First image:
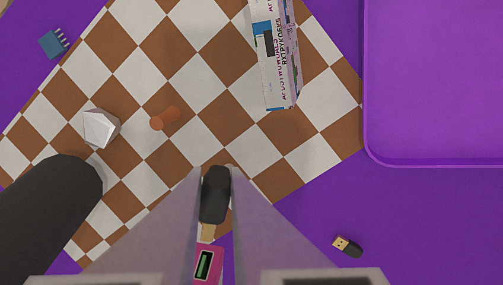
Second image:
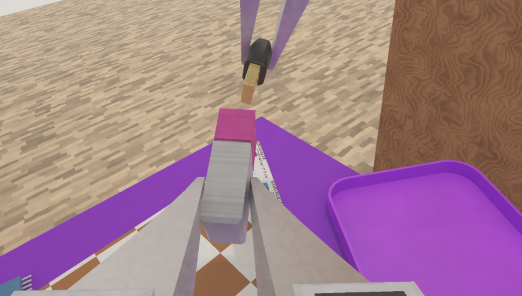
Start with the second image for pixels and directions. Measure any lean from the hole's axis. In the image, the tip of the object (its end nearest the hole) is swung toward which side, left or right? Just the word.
left
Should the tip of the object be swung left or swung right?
It should be swung right.
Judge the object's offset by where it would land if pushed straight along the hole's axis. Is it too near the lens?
No
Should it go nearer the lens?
Yes
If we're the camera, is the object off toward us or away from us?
away from us
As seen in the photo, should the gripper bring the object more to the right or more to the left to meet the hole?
It should bring it more to the left.
